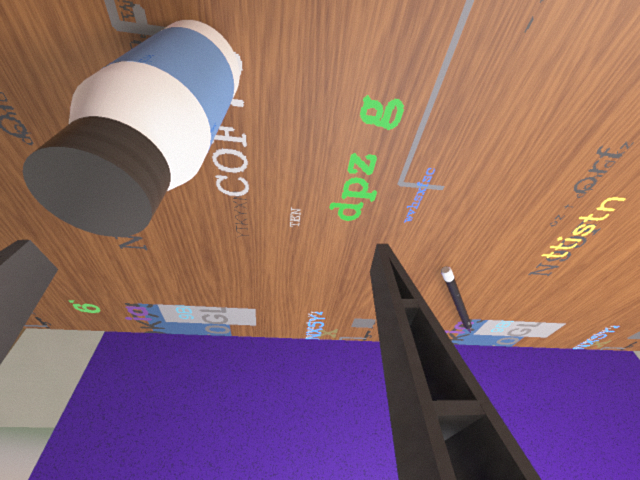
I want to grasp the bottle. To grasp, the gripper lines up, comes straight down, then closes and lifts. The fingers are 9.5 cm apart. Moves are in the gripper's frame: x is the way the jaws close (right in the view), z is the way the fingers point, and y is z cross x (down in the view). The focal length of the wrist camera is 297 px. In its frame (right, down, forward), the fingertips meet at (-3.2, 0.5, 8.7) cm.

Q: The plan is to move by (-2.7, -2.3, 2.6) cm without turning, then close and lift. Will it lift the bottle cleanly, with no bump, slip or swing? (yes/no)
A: yes

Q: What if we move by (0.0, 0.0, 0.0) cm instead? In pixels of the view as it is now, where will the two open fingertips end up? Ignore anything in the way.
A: (44, 254) and (373, 257)

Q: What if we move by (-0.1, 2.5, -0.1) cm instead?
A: (85, 304) and (358, 305)

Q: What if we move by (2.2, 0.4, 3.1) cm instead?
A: (163, 201) and (415, 205)

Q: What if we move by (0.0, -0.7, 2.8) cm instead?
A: (84, 179) and (364, 185)

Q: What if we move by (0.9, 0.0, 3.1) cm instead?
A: (123, 191) and (384, 195)

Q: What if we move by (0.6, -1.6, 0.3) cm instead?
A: (36, 205) and (402, 210)

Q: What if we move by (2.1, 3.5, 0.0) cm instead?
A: (163, 318) and (412, 318)
